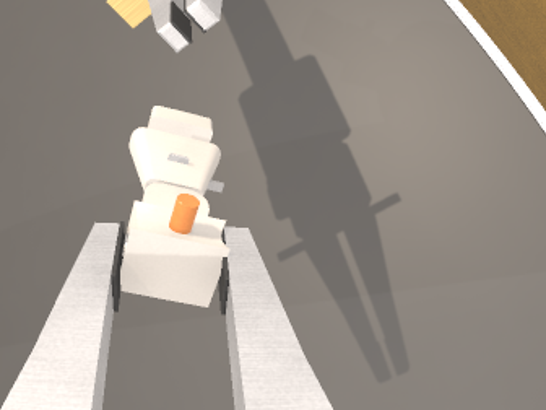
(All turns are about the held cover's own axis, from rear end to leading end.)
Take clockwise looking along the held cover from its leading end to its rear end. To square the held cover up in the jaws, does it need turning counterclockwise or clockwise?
clockwise
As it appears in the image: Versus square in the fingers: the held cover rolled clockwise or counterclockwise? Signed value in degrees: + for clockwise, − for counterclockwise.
+12
